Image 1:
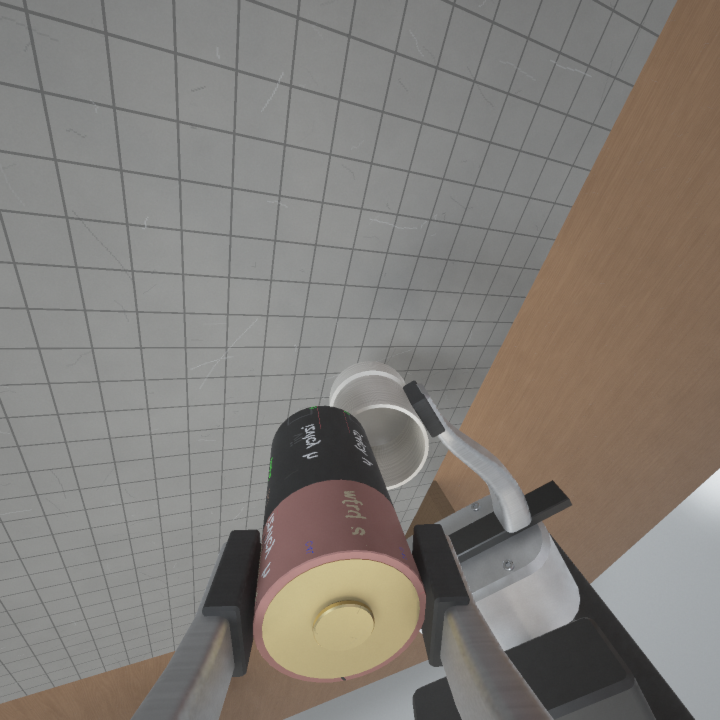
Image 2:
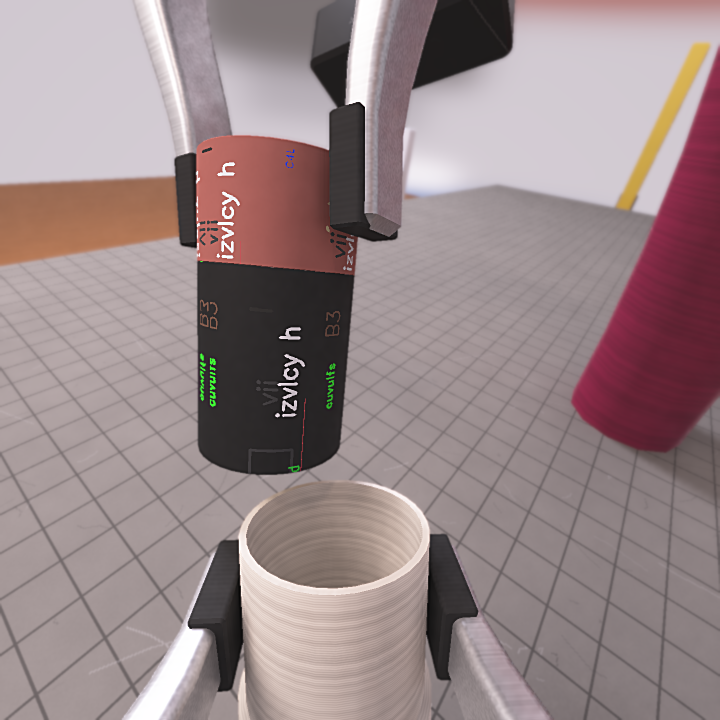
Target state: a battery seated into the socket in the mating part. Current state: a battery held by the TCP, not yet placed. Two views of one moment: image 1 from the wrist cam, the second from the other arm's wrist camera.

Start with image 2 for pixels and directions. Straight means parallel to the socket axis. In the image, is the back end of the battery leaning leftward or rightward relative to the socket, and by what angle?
Rightward, 4°

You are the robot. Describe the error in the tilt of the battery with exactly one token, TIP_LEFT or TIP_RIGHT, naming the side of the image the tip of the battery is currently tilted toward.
TIP_LEFT

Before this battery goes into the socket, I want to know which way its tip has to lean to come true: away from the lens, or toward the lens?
Toward the lens

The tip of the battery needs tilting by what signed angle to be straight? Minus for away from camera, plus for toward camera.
+5°

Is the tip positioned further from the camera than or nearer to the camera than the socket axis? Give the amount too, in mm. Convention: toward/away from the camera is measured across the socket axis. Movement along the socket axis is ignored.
Further, 19.1 mm

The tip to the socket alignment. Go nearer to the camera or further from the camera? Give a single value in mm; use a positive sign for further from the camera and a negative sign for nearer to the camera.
-19.1
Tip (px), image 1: (320, 449)
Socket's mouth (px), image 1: (380, 449)
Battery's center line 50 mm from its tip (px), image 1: (336, 572)
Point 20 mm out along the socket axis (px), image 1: (387, 480)
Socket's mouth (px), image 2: (335, 523)
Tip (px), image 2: (272, 440)
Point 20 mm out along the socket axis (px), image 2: (334, 426)
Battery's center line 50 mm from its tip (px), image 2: (281, 221)
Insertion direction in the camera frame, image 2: [0.00, 0.99, 0.15]
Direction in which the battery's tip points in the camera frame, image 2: [-0.09, 0.97, 0.21]
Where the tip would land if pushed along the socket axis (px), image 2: (273, 482)
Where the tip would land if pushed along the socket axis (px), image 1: (321, 433)

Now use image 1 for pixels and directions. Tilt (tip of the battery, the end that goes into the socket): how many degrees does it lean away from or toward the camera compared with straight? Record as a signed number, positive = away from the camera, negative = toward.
-2°

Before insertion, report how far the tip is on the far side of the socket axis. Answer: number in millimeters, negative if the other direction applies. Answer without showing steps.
-8.6

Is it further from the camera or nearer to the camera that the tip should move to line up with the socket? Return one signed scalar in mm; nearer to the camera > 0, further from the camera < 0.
-8.6
